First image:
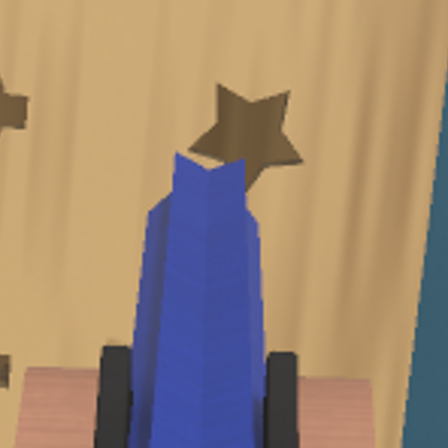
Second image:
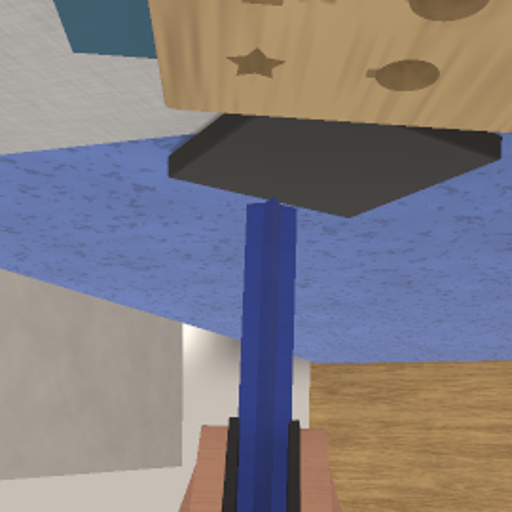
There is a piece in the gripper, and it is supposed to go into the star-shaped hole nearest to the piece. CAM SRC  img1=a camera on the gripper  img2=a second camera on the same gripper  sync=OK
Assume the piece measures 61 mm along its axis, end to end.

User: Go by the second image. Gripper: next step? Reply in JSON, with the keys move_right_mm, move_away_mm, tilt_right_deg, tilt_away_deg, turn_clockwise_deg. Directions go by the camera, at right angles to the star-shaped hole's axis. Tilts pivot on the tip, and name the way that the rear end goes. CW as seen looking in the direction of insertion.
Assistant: {"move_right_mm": -3.3, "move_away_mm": 4.8, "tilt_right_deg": 1, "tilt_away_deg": 14, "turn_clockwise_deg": 0}
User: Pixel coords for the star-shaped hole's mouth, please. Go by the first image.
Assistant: (247, 137)
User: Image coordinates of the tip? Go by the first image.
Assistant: (205, 199)
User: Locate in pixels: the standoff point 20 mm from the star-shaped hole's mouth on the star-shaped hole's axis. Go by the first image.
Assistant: (247, 141)
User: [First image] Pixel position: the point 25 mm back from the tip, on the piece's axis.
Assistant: (202, 301)
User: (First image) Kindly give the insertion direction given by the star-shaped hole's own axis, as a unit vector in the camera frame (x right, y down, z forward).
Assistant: [-0.02, -0.20, 0.98]
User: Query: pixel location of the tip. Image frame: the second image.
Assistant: (271, 209)
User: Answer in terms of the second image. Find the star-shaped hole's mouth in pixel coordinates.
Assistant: (255, 64)
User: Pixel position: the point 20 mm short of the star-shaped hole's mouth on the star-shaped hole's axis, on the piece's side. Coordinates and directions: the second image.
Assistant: (254, 172)
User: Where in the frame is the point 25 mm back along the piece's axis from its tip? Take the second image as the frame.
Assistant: (267, 336)
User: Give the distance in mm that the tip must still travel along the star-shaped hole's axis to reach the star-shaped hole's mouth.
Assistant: 28.3 mm
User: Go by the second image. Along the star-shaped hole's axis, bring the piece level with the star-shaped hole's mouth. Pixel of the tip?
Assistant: (273, 52)
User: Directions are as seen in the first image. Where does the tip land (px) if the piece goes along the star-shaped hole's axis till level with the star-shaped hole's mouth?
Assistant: (211, 185)
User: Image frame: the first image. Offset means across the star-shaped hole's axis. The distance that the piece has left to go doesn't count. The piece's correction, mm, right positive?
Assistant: 3.6 mm
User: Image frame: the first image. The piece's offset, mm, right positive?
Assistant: -3.6 mm
